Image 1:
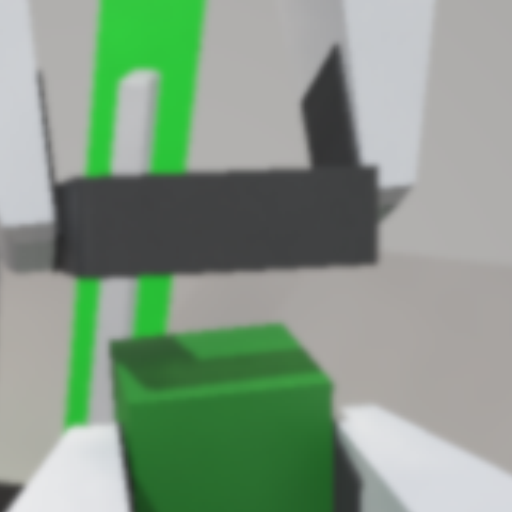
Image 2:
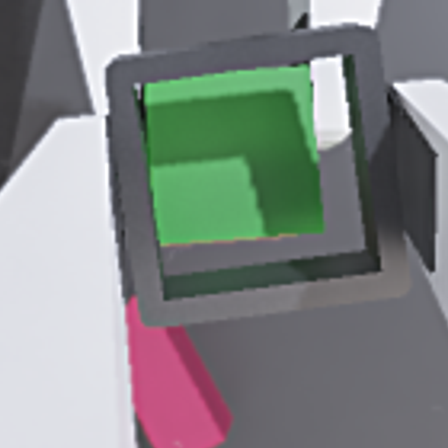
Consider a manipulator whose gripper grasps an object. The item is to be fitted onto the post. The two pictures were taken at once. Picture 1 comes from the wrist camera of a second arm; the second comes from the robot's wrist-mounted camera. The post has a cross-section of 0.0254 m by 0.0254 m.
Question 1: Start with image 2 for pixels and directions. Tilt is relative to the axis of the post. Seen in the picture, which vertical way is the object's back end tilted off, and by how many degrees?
Down, 12°
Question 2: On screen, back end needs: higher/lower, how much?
Higher, 12°
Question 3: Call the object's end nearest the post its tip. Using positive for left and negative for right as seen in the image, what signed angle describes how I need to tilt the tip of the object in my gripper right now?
2°
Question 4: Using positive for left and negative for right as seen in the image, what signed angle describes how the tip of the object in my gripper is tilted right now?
-2°
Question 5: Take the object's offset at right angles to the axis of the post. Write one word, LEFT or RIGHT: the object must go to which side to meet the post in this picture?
LEFT
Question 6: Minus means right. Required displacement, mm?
1 mm
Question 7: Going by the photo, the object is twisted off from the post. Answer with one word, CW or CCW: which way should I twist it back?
CW
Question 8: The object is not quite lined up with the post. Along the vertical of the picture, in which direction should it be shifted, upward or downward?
Upward
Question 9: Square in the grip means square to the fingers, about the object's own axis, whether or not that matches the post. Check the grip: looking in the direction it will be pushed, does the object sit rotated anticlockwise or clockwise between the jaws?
It sits rotated anticlockwise between the jaws.
